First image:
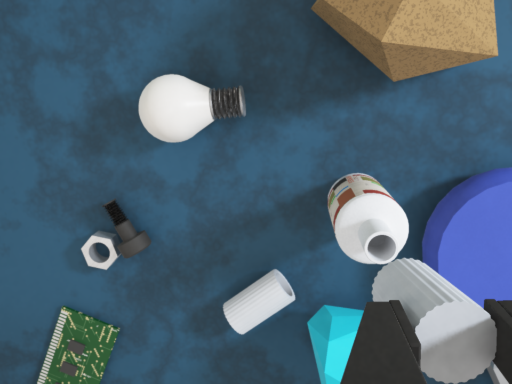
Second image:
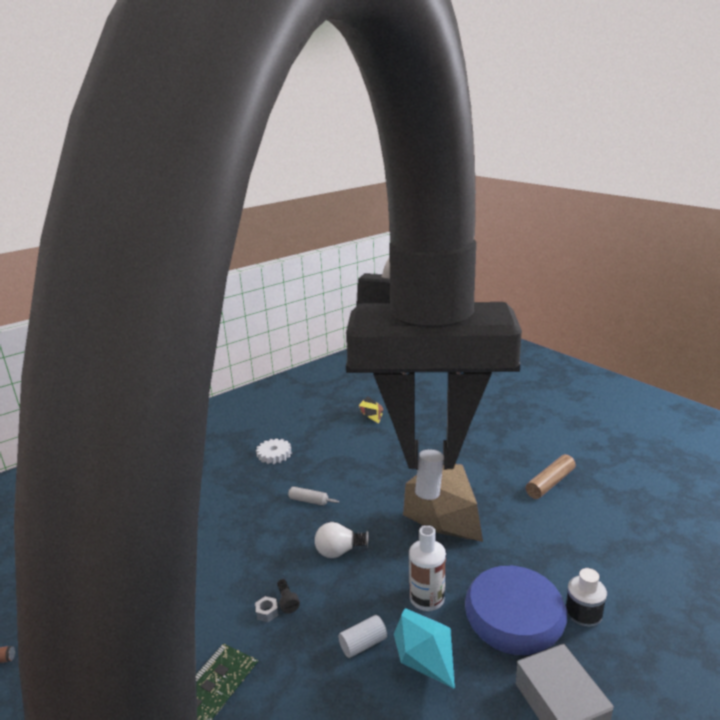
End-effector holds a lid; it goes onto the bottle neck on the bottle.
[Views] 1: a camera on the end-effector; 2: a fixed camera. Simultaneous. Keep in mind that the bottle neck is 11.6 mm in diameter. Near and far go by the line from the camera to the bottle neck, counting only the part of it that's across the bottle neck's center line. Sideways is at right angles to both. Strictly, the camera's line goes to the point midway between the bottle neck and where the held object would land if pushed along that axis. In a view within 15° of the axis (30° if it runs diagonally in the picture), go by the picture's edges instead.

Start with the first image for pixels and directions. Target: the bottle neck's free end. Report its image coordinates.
[381, 248]
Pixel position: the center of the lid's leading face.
[404, 290]
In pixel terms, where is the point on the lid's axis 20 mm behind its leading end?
[434, 320]
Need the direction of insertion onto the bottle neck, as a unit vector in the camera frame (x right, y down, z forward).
[0.08, -0.21, 0.97]
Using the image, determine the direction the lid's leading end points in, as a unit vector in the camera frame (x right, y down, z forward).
[-0.02, -0.14, 0.99]
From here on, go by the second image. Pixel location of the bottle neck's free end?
[427, 530]
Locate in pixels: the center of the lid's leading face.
[427, 492]
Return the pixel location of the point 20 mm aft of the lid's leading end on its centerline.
[430, 469]
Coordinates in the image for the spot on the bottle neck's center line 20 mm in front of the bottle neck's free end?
[427, 509]
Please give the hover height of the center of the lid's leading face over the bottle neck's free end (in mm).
35
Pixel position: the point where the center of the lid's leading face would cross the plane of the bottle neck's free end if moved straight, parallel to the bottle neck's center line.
[427, 530]
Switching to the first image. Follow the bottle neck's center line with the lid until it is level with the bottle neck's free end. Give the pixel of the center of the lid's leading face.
[381, 247]
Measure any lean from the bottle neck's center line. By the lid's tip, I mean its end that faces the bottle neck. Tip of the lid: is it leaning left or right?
Left.
